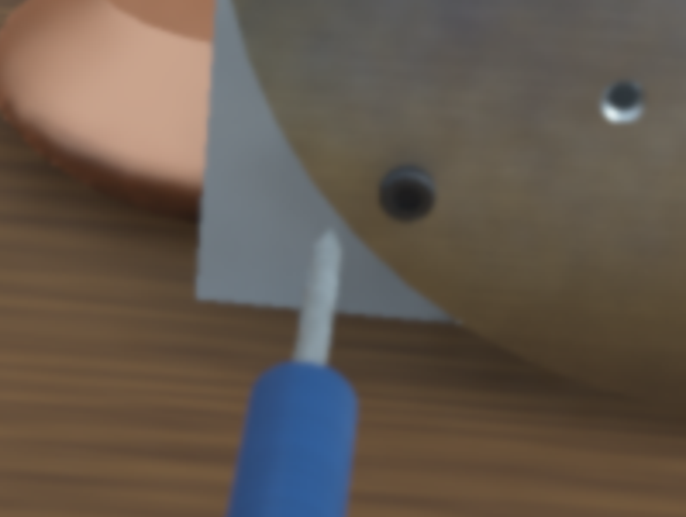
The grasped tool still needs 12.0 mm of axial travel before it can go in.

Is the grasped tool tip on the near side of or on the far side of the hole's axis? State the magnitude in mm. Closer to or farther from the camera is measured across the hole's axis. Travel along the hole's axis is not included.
6 mm to the far side
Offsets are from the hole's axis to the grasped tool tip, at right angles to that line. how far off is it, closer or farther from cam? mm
farther, 6 mm
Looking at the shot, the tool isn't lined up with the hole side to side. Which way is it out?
Left
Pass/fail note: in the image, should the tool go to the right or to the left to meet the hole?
To the right
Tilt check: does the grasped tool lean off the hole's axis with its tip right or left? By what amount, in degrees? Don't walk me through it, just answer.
3 degrees right
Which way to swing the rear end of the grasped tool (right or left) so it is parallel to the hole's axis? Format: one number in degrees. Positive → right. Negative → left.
+3
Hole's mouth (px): (624, 101)
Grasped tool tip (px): (330, 230)
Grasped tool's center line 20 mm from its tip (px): (314, 335)
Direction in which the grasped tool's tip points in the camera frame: [0.12, -0.50, 0.86]
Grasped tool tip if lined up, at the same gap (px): (636, 153)
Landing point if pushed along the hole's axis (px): (333, 176)
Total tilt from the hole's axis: 3 degrees
